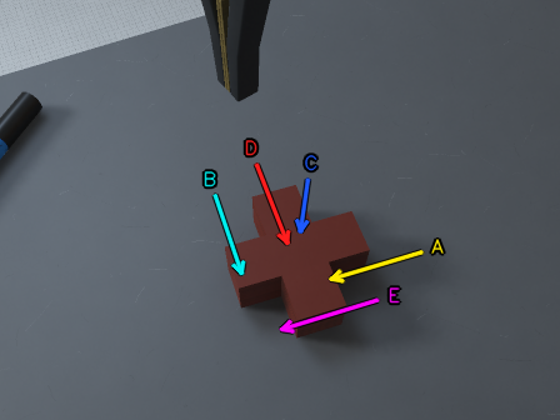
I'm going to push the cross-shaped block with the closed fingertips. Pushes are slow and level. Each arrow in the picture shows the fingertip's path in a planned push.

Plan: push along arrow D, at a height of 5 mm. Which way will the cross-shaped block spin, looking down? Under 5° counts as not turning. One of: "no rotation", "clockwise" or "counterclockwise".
no rotation
